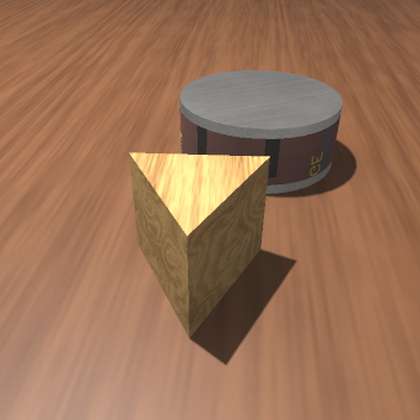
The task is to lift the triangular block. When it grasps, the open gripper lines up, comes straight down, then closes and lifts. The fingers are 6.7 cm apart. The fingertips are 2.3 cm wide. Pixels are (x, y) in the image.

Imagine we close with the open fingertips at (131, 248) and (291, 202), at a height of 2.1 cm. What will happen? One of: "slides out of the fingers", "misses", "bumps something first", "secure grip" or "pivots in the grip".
secure grip
